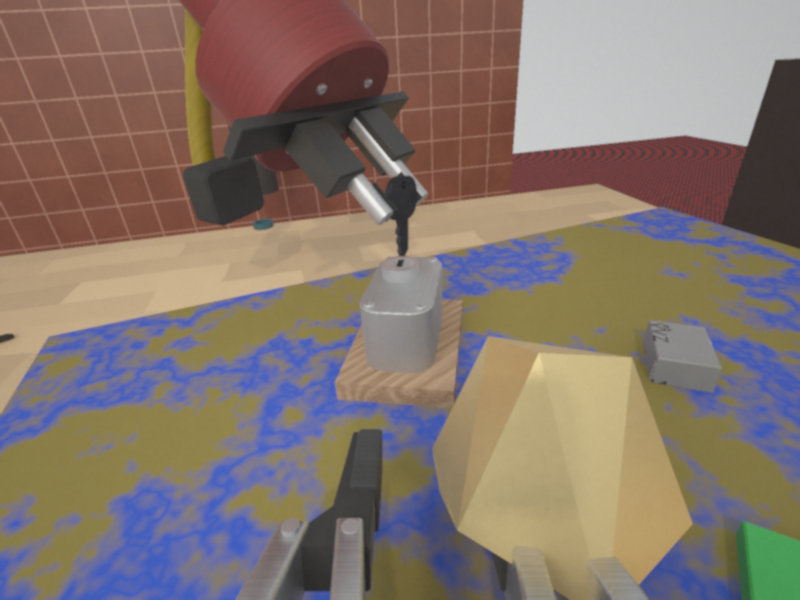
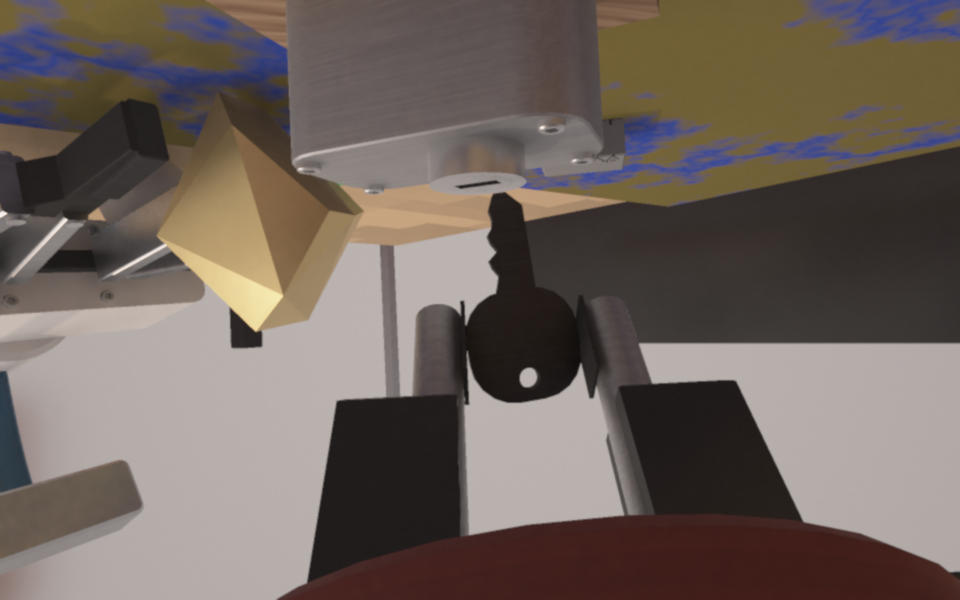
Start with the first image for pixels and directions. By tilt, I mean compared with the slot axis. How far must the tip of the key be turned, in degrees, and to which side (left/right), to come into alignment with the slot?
3 degrees, right
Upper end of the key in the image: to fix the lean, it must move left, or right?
left
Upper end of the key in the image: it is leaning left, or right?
right
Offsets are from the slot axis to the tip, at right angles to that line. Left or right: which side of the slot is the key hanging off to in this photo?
right
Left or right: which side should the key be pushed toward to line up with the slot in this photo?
left
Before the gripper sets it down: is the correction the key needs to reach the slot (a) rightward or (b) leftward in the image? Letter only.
b
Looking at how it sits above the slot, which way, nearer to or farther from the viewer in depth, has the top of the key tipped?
Away from the viewer
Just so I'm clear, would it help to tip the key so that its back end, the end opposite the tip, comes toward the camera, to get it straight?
Yes
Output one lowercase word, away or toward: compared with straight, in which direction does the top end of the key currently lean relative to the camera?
away
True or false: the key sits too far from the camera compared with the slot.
True
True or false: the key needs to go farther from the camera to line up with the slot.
False
